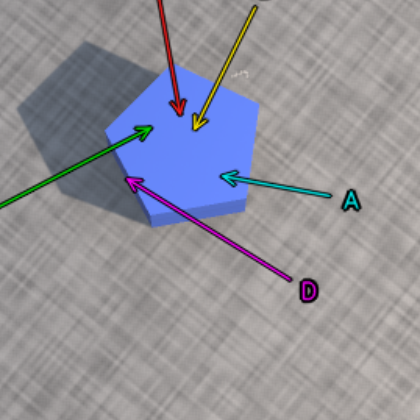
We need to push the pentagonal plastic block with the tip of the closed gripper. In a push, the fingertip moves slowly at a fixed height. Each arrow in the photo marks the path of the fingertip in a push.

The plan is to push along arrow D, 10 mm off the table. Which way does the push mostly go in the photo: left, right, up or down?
left

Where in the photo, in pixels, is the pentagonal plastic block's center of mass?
[186, 149]

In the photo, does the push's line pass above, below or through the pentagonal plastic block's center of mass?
Below it

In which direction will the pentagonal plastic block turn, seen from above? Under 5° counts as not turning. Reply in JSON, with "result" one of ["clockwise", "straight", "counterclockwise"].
{"result": "clockwise"}
